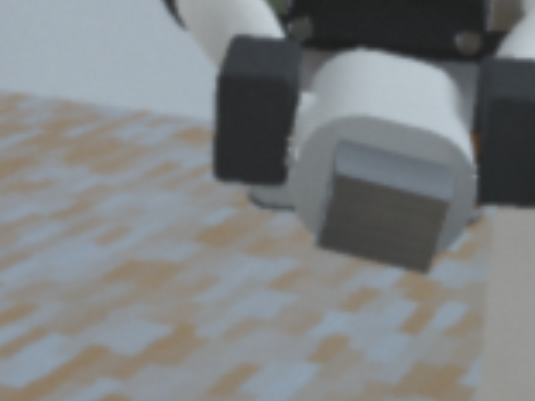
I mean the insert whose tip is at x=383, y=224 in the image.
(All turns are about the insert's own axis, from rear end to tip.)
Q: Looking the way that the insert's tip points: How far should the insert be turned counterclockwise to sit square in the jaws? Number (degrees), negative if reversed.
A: -9.9
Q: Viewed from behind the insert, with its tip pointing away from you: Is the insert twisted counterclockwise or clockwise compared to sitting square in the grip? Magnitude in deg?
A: Counterclockwise, 9.9°
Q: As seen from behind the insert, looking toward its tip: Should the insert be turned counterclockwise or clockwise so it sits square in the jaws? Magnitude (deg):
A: Clockwise, 9.9°
